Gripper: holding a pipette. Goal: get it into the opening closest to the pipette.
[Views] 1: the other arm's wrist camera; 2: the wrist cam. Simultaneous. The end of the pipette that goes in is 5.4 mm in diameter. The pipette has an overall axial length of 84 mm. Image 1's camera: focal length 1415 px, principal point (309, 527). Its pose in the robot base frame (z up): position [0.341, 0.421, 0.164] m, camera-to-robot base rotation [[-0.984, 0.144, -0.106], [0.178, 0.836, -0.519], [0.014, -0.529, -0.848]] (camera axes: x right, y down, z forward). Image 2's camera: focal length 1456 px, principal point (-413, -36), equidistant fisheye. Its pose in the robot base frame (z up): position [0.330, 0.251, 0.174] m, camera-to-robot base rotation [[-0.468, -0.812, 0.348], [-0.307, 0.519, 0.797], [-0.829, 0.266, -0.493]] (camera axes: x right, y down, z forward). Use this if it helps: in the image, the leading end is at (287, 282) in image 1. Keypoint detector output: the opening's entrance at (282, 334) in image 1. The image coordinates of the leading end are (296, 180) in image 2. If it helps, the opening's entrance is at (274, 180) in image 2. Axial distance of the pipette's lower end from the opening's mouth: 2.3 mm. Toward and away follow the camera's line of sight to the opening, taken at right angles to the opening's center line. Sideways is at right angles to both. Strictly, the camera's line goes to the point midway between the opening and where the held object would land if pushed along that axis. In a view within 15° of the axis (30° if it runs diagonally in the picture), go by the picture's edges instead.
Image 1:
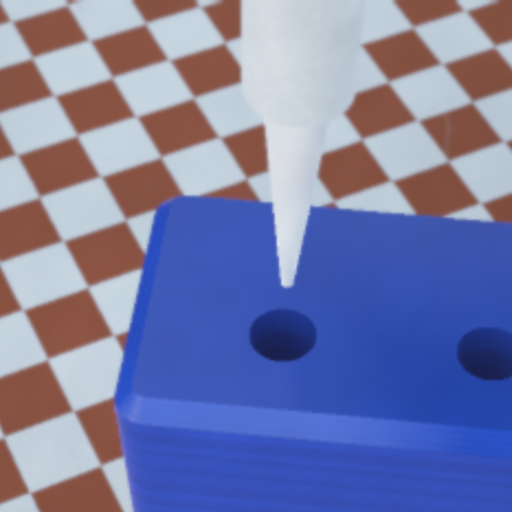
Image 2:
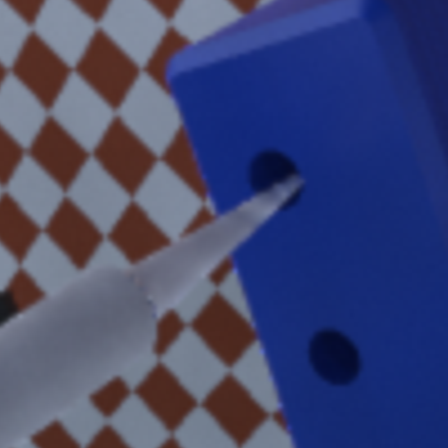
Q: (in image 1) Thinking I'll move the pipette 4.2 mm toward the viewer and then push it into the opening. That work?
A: No. Swing the pipette's back end 6° away from the viewer, pivoting on its leading end. Then make that move, and slide it straight in.
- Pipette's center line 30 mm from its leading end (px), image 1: (301, 32)
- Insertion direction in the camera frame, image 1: [-0.01, 0.53, 0.85]
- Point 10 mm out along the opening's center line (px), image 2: (216, 221)
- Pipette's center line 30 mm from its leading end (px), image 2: (75, 340)
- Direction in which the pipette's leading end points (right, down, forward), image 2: [0.85, -0.34, 0.40]
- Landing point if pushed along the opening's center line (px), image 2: (309, 171)
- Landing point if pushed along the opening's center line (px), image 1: (287, 299)
